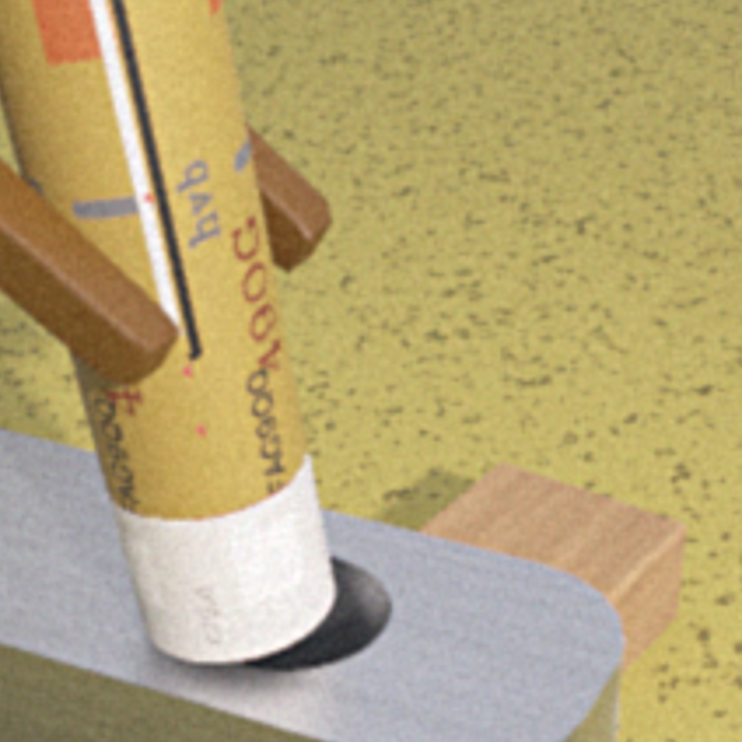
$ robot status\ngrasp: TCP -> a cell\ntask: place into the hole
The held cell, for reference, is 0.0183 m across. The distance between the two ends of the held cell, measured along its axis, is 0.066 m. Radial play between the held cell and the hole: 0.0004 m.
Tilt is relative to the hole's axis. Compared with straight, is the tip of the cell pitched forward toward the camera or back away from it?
The tip is pitched forward toward the camera.
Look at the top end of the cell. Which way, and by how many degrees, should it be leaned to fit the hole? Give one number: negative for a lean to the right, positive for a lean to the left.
-7.0°
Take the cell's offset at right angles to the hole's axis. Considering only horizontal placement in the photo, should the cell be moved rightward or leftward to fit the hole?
It should be moved rightward.
